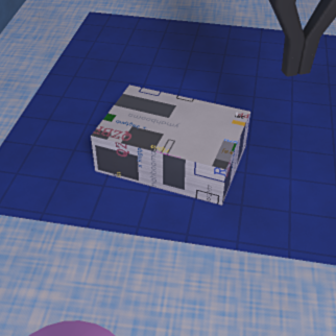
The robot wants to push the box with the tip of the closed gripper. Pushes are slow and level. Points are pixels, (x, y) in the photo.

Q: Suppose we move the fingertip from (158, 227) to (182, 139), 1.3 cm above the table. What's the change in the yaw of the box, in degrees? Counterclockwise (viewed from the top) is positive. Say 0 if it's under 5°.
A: 34
